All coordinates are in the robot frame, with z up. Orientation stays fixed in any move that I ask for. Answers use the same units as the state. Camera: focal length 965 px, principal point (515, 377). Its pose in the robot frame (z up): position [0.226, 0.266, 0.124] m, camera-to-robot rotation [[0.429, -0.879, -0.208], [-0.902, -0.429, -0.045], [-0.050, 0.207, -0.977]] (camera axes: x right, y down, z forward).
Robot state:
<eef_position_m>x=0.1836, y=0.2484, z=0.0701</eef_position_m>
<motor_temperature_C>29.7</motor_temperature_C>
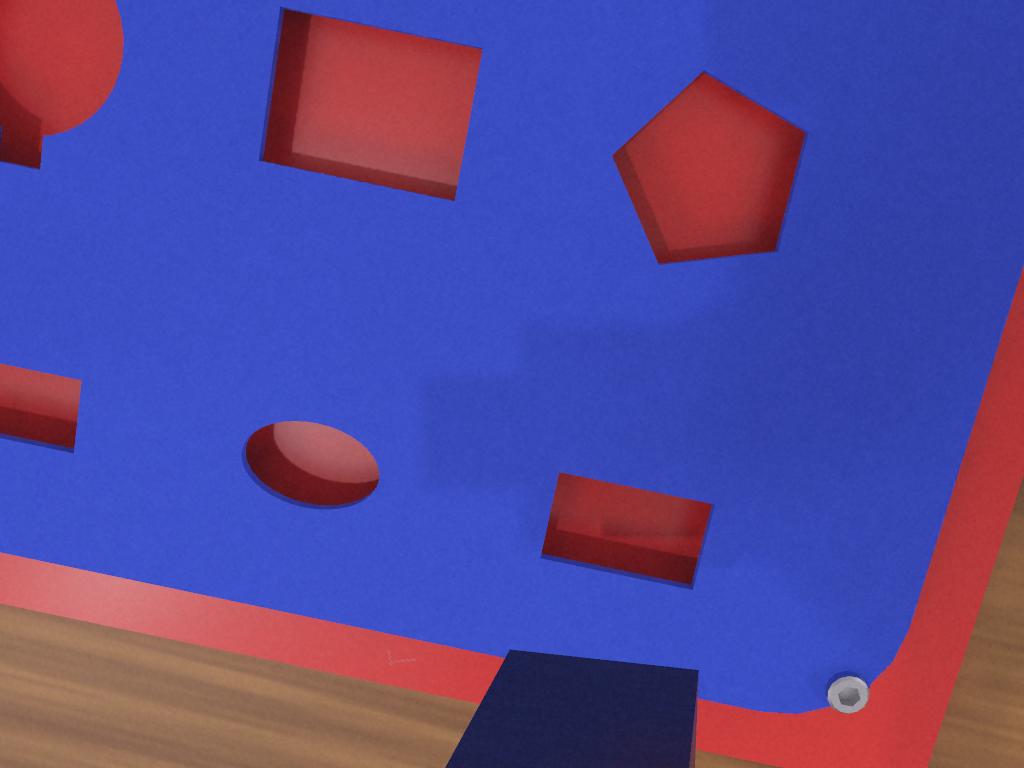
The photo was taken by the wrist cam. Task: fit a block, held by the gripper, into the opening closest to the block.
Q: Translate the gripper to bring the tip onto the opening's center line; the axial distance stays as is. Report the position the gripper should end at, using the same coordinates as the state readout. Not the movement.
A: x=0.1891, y=0.2464, z=0.0701
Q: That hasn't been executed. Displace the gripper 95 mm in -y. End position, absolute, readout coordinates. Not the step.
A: x=0.1836, y=0.1534, z=0.0701
